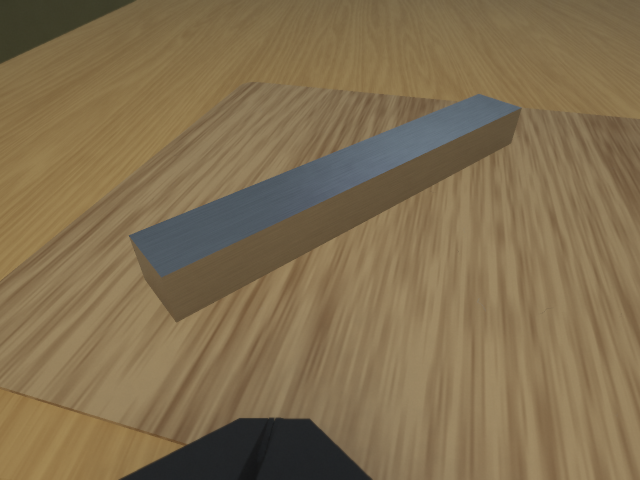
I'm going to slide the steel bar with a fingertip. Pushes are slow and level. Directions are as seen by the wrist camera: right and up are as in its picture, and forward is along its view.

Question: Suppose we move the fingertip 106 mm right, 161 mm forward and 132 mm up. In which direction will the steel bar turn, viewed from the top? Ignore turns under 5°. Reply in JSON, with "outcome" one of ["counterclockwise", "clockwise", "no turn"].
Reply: {"outcome": "counterclockwise"}

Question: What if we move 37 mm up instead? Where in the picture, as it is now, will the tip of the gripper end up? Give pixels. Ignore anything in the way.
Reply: (275, 305)

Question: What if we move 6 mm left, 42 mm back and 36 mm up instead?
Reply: (219, 349)

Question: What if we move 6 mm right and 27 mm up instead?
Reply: (296, 342)
